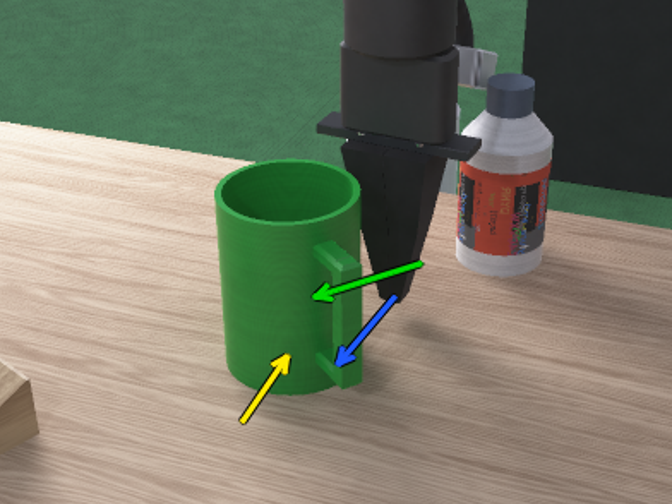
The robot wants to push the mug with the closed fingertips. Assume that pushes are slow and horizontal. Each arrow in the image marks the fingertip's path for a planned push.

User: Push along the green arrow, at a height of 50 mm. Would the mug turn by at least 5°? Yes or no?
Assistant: Yes
